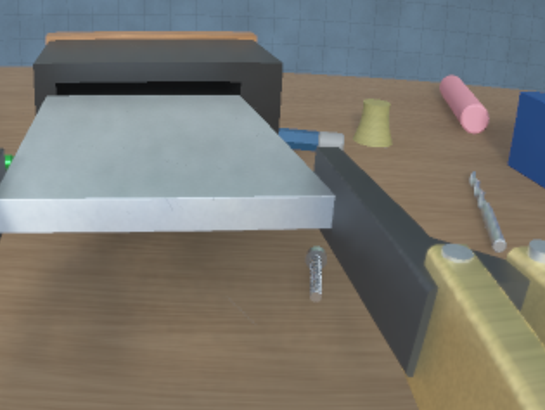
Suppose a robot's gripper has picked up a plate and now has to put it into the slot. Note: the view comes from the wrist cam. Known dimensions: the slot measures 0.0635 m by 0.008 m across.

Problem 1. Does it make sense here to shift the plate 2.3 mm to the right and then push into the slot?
No. Swing the plate's tail end 3° toward the bottom of the picture, pivoting on its tip. Then make that move, and slide it straight in.

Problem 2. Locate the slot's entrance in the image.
(148, 93)

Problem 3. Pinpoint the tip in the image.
(143, 104)

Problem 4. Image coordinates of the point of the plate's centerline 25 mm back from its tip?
(147, 123)

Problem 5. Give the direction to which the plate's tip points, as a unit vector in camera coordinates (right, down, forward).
[-0.03, -0.33, 0.94]

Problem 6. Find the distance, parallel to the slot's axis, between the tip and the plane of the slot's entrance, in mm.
Can't tell exactly when looking along the axis: about 5 to 28 mm. A side view would settle it.

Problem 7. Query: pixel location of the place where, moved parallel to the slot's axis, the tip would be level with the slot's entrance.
(142, 94)

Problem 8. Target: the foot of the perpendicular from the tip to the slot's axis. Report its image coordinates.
(150, 103)

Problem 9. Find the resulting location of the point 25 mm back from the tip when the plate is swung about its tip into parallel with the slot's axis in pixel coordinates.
(147, 127)

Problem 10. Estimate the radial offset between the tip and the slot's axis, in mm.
2.3 mm
